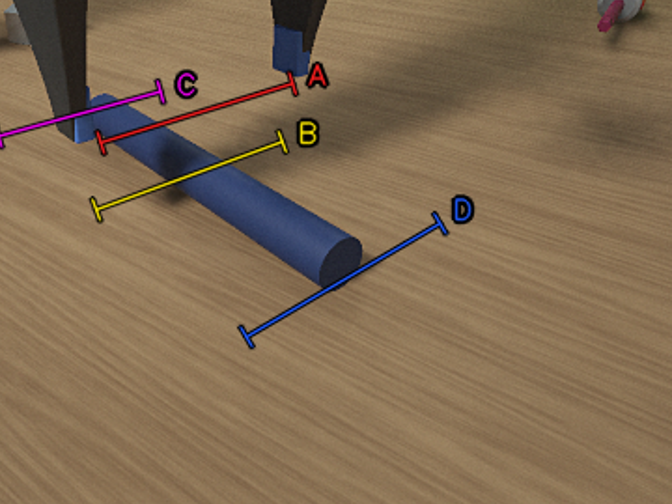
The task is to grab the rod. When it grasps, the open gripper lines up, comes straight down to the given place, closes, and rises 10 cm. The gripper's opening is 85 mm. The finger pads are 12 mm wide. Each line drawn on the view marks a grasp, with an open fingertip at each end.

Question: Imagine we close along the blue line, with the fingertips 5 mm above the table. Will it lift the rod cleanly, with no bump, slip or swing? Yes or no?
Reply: Yes
